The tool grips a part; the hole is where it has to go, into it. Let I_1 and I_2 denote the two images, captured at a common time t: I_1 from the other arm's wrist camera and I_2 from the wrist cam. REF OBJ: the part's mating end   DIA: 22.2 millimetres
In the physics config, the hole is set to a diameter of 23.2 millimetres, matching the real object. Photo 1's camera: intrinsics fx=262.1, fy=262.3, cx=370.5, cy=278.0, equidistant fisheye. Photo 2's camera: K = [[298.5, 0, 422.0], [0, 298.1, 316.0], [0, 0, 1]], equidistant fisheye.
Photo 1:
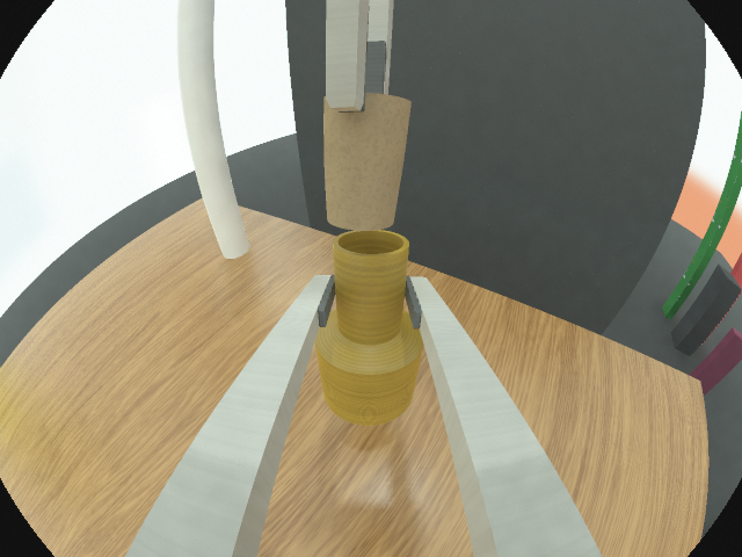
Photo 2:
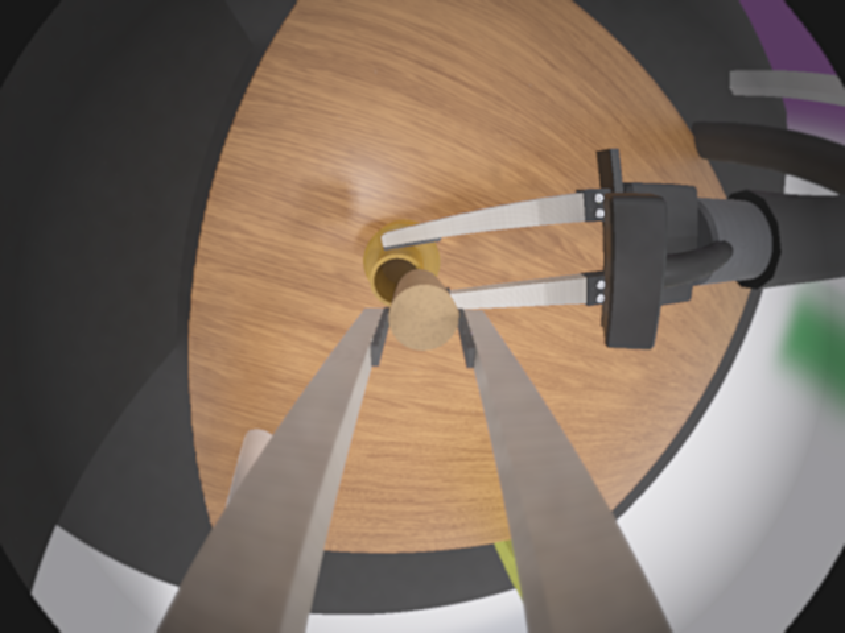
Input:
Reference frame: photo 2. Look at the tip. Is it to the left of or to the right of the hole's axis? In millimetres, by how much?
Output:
right, 10.6 mm
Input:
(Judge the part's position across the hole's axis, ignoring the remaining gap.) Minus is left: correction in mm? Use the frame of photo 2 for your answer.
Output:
-10.6 mm
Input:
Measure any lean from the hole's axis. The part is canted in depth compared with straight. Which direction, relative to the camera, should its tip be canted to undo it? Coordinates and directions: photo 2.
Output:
Toward the camera
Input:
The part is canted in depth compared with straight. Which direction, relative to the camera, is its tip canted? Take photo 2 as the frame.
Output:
Away from the camera
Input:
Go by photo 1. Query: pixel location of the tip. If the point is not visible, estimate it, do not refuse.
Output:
(360, 219)
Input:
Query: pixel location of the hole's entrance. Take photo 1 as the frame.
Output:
(371, 241)
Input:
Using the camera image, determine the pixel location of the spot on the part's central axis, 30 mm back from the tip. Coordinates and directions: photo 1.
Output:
(366, 117)
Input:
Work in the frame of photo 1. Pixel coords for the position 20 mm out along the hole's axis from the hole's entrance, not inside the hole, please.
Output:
(372, 184)
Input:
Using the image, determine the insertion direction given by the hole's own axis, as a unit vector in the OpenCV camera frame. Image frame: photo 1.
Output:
[-0.02, 0.88, 0.48]
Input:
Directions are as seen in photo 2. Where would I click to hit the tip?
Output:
(419, 291)
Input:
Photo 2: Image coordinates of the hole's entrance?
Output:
(397, 281)
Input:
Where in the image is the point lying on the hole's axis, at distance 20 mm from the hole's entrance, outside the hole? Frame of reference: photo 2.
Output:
(394, 295)
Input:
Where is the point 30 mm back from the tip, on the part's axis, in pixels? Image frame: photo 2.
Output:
(423, 313)
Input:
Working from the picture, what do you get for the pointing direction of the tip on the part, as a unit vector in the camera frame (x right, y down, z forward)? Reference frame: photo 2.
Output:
[-0.05, -0.34, 0.94]
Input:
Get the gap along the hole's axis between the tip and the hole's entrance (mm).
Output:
10.8 mm
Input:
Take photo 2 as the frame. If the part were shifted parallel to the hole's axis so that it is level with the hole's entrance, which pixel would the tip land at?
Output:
(419, 284)
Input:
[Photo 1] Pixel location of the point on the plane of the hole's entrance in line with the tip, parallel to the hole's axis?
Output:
(360, 252)
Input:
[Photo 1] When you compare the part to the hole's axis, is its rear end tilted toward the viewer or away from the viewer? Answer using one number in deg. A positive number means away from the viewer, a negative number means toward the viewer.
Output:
-2
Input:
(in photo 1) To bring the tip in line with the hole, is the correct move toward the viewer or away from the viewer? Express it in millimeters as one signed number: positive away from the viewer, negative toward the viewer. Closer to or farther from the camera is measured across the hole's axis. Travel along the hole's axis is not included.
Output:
+10.0
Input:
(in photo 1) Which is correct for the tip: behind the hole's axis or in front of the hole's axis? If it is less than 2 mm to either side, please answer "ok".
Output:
in front
